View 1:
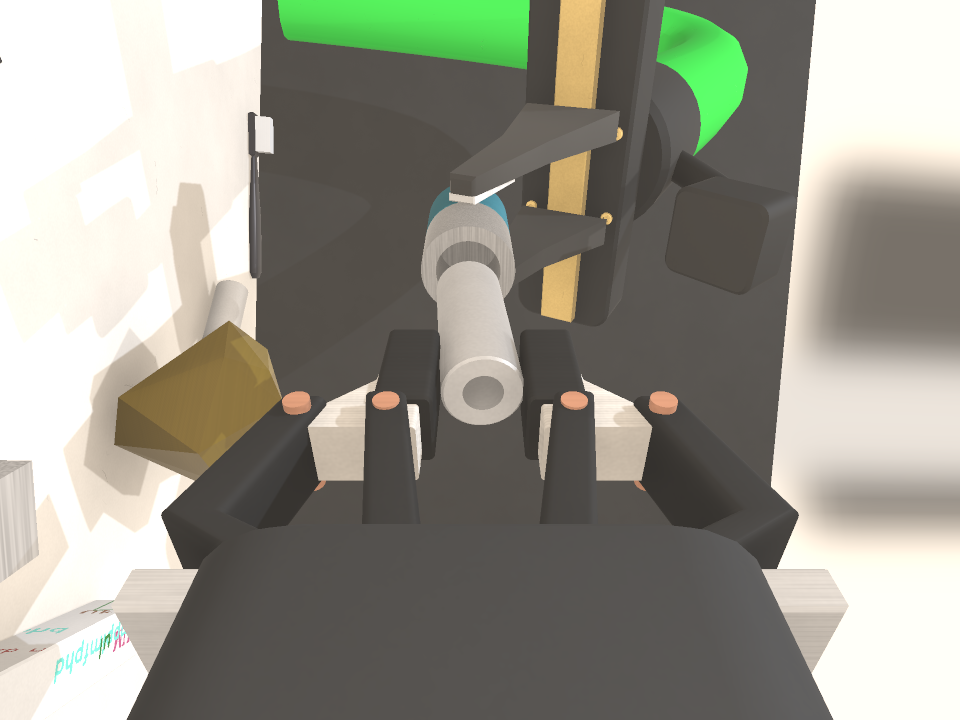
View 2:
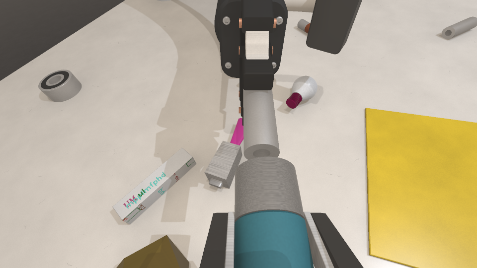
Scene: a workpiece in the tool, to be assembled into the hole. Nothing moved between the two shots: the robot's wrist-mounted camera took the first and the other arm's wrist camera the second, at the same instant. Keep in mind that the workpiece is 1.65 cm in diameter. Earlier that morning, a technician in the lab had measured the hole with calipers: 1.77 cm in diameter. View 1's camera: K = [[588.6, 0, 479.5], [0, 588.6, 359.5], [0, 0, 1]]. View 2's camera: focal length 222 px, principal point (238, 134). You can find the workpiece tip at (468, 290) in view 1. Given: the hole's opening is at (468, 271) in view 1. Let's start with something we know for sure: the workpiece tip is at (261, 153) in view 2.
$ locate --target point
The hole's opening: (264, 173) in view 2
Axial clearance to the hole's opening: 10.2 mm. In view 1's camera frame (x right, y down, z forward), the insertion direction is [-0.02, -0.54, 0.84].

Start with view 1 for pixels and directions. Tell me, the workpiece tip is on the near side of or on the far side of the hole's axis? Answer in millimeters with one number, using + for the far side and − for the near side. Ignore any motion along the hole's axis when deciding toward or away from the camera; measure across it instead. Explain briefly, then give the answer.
View 1: tip at (468, 290), hole at (468, 271)
View 2: tip at (261, 153), hole at (264, 173)
Let g be the gap along the axis, d the offset away from view 1's camera, and s the offset to the right in view 1
s ≈ 0.0 mm
In view 1 it looks 4.8 mm out along the axis: 0.41 g + 0.91 d = 4.8
In view 2 it looks 8.9 mm out along the axis: 0.87 g + 0.06 d + 0.49 s = 8.9
Solving: g = 10.2 mm, d = 0.7 mm
Answer: 0.7

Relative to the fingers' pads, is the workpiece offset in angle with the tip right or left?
Left

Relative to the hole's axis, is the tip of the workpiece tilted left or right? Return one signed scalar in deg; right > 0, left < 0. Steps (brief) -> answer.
Tip at (468, 290)
30 mm back along its center line: (477, 350)
If it were straight, that would be at (468, 351)
The difference has a component of 8.4 px right
At about 4.62 px/mm, that's 8.4 / 4.62 = 1.8 mm
Its tail end leans asin(1.8 / 30) = 3° that way, so its tip points left
Answer: -3
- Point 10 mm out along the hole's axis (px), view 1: (468, 287)
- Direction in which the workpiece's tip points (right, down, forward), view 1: [-0.08, -0.53, 0.84]
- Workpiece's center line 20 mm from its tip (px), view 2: (259, 120)
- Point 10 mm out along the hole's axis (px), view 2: (263, 154)
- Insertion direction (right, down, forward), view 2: [0.00, 0.77, -0.64]
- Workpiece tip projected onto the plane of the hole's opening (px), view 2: (263, 173)
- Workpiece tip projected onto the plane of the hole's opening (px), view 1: (468, 274)
